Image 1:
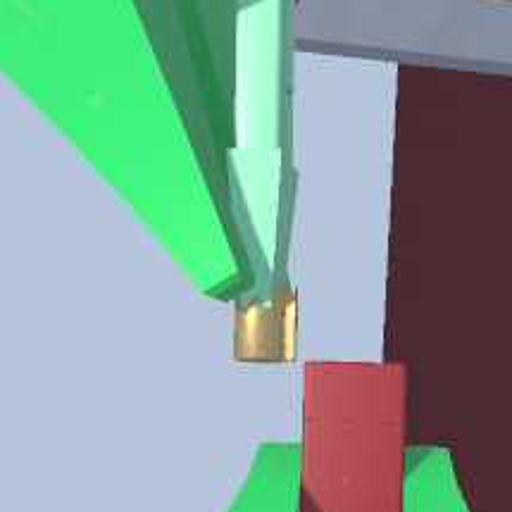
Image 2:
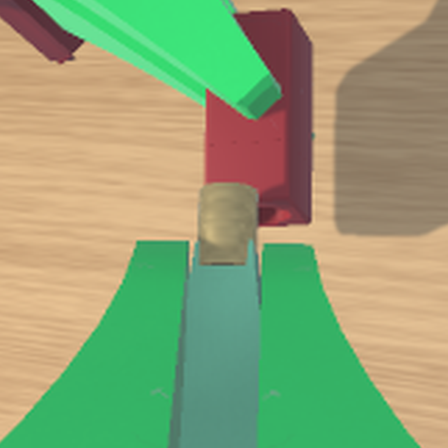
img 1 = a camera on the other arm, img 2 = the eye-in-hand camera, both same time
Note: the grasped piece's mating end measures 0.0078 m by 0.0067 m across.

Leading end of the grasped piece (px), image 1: (260, 360)
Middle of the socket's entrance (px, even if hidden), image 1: (356, 365)
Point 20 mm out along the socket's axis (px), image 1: (361, 209)
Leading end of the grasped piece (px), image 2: (228, 190)
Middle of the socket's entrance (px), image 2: (259, 215)
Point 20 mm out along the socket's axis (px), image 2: (256, 377)
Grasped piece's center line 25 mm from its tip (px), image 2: (222, 408)
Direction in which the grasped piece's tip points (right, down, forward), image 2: [0.01, -0.97, 0.22]
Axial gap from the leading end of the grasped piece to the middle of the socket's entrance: 0.02 cm
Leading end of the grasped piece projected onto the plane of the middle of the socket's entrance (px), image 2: (228, 188)
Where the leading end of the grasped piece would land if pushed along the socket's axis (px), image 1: (260, 362)

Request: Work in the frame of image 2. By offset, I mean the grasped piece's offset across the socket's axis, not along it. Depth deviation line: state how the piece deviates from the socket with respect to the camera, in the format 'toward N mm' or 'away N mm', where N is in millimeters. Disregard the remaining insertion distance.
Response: toward 11.6 mm

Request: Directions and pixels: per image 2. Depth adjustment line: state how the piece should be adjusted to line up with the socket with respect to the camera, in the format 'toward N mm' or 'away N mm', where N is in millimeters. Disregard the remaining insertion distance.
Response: away 11.6 mm

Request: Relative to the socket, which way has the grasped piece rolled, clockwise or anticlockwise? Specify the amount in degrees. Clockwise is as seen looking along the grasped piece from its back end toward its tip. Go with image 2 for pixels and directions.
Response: Clockwise, 6°

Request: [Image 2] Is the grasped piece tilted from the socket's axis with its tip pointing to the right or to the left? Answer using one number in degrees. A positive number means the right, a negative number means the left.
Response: 0

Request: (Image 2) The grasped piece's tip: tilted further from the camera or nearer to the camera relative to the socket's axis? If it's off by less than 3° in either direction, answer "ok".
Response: ok

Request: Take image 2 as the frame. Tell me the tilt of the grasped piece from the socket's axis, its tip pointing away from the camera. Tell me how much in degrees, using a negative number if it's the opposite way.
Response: +1

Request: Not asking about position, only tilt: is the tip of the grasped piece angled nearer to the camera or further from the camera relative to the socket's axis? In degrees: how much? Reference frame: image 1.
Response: 0°
